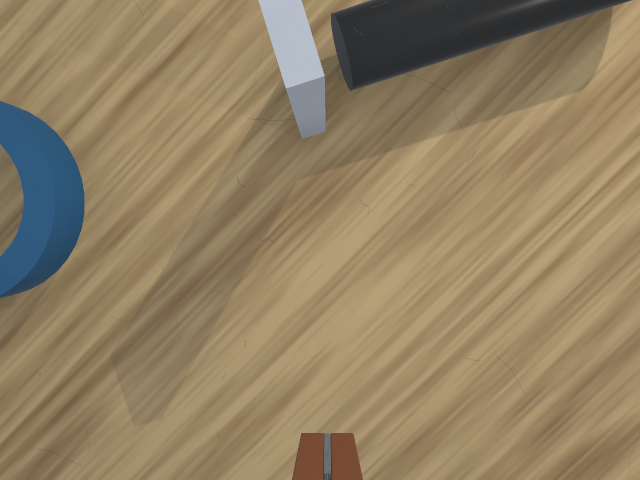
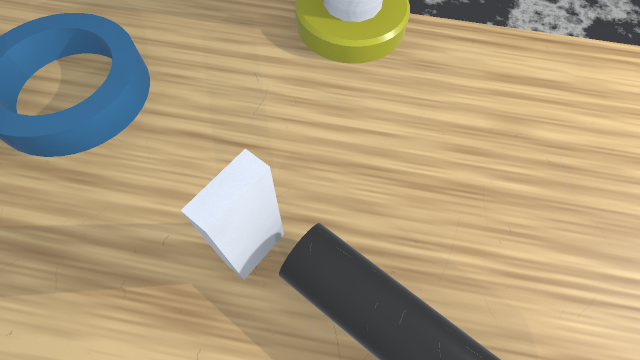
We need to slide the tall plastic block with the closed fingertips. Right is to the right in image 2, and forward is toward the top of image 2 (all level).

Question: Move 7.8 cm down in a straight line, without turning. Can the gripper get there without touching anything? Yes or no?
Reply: Yes
